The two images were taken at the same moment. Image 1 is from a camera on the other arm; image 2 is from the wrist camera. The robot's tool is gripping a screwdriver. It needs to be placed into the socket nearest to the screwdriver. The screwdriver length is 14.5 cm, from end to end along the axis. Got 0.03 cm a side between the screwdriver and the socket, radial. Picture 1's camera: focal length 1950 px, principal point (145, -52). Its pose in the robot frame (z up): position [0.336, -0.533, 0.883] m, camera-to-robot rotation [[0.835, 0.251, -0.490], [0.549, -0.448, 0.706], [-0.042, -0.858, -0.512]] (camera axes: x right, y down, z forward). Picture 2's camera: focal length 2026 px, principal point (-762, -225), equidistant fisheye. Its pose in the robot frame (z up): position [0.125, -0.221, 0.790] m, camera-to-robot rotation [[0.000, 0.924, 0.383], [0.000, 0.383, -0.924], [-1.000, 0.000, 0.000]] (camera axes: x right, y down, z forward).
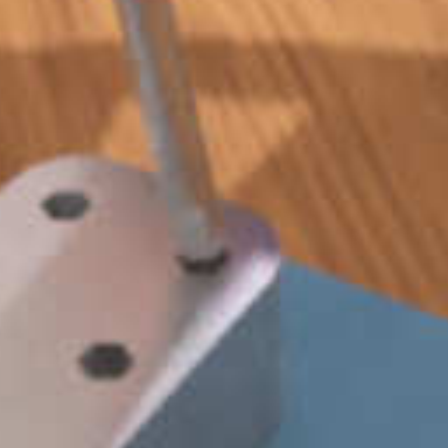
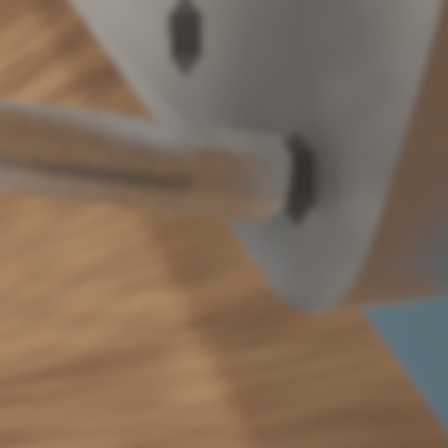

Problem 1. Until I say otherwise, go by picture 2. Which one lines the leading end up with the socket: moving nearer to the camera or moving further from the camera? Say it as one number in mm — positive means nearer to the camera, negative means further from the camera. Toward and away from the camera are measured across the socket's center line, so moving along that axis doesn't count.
0.0

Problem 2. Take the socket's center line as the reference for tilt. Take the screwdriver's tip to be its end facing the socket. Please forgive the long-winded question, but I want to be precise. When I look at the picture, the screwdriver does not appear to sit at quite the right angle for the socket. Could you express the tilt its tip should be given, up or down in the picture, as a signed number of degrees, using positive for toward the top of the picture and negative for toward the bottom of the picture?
+9°
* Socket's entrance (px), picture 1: (203, 258)
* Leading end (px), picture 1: (202, 246)
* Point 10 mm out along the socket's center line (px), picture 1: (201, 203)
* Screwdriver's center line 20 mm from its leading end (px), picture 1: (175, 136)
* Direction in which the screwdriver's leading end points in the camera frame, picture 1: [0.20, 0.84, 0.50]
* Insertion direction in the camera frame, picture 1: [0.04, 0.86, 0.51]
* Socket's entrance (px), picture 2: (296, 178)
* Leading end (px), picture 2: (275, 179)
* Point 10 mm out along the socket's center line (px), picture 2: (195, 185)
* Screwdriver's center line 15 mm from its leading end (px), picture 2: (122, 160)
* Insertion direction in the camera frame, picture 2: [1.00, 0.00, 0.00]
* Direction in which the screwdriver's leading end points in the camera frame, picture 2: [0.99, 0.16, -0.03]
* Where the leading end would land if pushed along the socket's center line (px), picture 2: (296, 177)
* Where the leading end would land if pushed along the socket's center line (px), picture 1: (203, 257)
